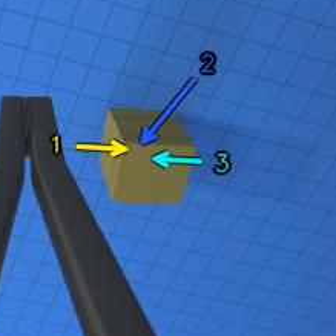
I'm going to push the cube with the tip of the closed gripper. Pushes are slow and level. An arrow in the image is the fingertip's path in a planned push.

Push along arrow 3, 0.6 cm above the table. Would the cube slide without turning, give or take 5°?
No
